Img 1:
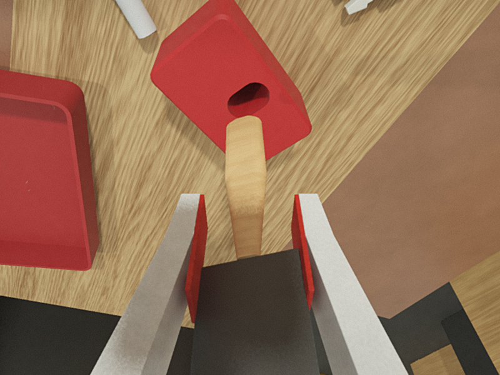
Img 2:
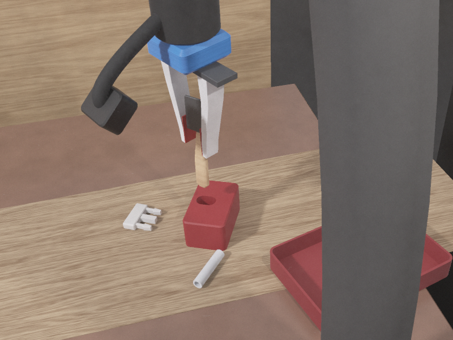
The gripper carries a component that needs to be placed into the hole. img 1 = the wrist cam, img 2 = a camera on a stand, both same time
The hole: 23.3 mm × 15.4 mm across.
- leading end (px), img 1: x=243, y=121
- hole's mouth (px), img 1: x=248, y=100
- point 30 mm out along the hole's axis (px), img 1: x=251, y=134
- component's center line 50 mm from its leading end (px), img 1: x=246, y=203
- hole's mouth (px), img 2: x=206, y=200
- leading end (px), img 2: x=203, y=185
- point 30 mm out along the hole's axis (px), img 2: x=204, y=180
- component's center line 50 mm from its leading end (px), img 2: x=200, y=149
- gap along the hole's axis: 25.9 mm
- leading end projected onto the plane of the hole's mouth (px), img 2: x=204, y=203
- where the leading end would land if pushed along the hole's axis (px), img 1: x=241, y=93
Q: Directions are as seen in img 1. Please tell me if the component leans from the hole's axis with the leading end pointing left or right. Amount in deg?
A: right, 1 degree
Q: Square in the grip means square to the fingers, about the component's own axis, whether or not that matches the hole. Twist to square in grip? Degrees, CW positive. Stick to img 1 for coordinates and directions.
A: +17°
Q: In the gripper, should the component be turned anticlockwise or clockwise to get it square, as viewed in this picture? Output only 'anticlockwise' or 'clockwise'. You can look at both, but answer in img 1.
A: clockwise
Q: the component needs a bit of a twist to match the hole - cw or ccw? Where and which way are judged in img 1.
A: ccw
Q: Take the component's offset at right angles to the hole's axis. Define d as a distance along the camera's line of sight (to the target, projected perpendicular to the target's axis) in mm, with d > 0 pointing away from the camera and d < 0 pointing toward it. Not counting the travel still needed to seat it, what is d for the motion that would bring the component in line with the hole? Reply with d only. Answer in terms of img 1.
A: 4.5
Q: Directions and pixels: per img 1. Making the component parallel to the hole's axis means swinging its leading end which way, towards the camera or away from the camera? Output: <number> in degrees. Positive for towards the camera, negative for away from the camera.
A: -1
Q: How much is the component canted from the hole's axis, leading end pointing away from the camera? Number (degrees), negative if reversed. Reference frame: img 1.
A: -1
